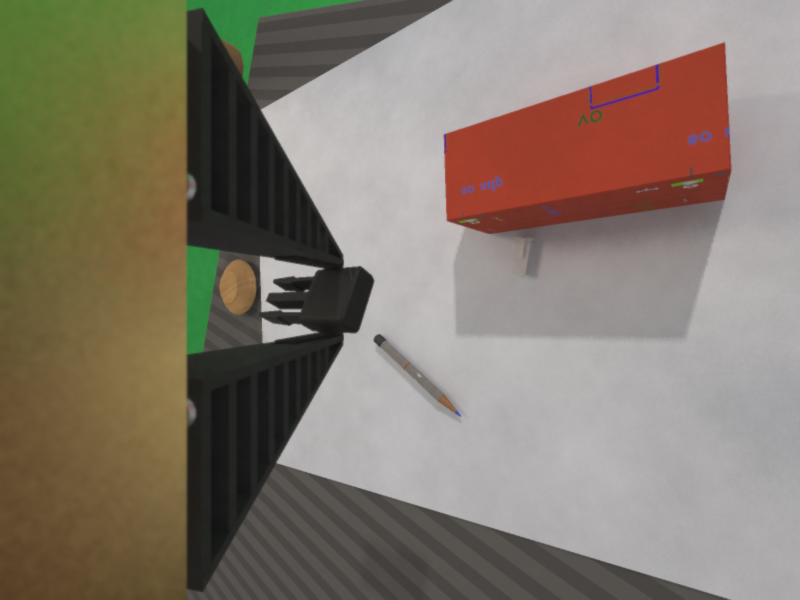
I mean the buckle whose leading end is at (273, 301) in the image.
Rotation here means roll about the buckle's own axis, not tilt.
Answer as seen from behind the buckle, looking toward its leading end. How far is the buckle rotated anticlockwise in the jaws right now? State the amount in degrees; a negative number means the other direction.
-26.4
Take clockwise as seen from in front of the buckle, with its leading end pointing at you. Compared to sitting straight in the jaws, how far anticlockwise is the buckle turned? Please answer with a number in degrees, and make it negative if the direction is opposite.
26.4
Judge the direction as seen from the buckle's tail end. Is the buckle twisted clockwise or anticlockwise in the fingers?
clockwise
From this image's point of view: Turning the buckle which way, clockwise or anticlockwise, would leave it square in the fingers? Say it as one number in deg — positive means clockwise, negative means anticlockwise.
-26.4
